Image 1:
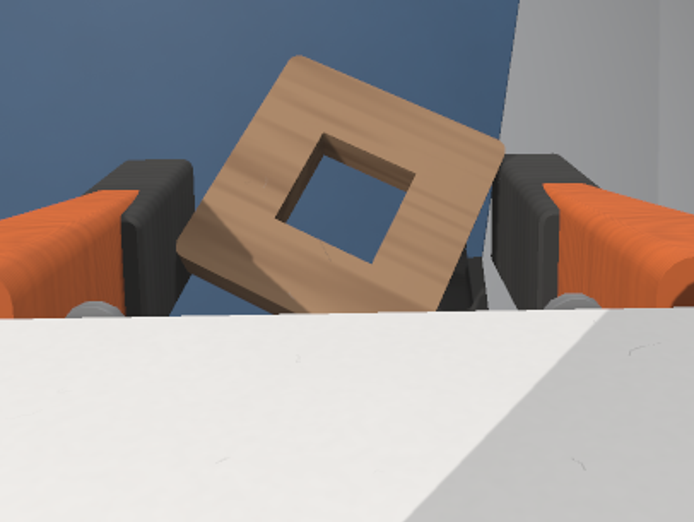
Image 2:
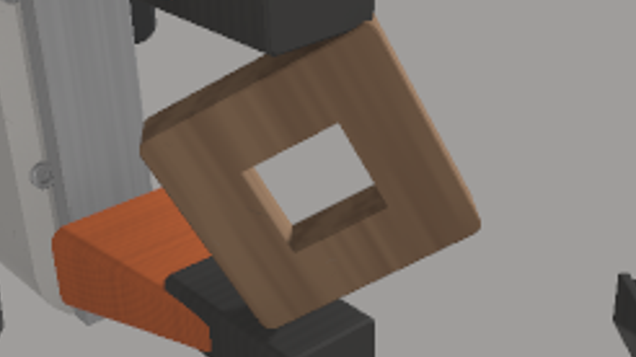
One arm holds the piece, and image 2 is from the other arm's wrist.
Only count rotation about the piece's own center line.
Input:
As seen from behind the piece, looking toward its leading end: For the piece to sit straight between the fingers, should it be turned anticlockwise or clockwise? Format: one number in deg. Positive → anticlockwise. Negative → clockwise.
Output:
27
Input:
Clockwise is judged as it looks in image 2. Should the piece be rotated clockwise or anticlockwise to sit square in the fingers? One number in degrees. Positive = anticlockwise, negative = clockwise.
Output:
-27
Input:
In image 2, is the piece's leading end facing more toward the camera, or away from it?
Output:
Toward
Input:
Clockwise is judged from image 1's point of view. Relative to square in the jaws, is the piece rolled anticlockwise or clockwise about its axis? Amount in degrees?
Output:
Clockwise, 27°
